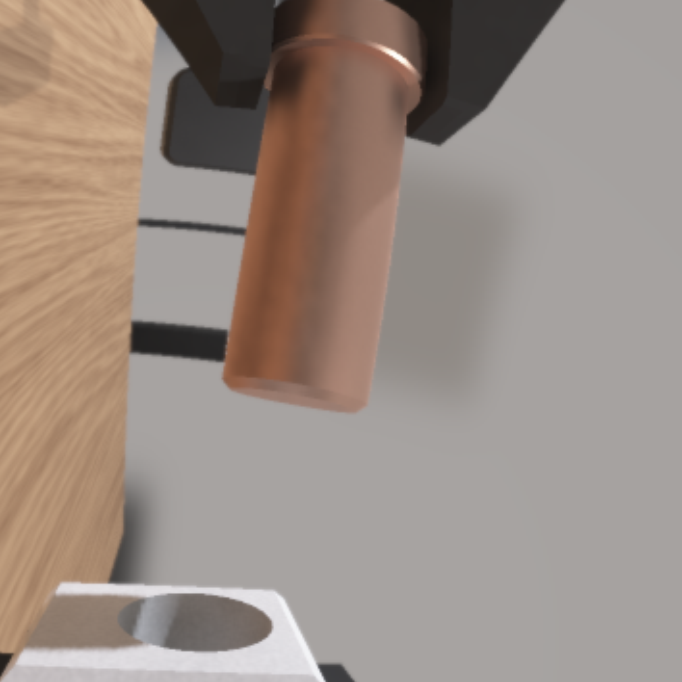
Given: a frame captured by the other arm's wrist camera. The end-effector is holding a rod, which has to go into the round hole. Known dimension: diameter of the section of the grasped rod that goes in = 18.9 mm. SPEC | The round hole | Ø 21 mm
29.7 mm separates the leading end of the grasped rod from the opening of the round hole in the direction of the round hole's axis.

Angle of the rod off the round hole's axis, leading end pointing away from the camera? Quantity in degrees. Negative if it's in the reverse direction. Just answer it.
-4
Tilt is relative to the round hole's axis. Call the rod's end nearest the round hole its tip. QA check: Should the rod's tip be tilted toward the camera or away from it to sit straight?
The tip should be tilted 4° away from the camera.
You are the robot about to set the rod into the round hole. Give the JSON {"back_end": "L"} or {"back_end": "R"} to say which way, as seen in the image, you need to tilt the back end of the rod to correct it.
{"back_end": "L"}
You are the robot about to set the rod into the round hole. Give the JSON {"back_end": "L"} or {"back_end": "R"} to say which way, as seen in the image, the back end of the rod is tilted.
{"back_end": "R"}
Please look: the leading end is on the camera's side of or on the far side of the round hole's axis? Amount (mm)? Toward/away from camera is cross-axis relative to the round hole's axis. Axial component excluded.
far side, 3.7 mm
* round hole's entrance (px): (195, 618)
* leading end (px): (293, 400)
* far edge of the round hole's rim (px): (202, 593)
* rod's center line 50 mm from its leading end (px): (341, 82)
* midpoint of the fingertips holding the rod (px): (346, 103)
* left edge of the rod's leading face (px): (229, 389)
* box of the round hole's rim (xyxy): [117, 592, 272, 651]
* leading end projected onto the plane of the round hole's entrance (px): (272, 615)
